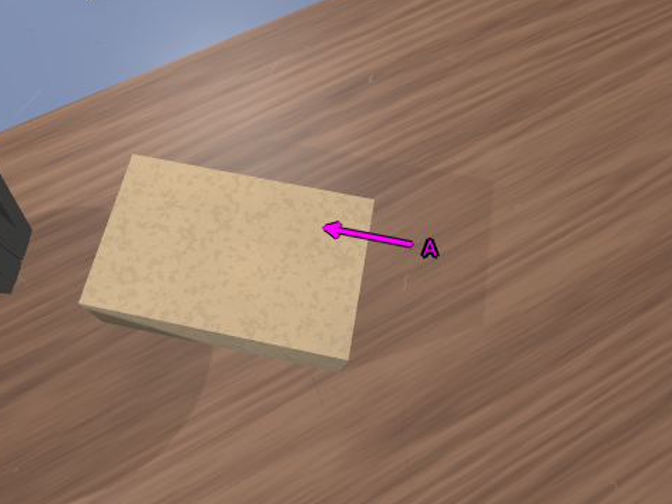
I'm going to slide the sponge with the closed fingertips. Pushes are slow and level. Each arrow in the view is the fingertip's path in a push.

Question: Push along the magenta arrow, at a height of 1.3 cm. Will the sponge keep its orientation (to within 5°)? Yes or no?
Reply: No

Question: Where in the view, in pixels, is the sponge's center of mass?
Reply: (235, 262)

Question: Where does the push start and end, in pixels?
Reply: From (410, 244) to (326, 228)
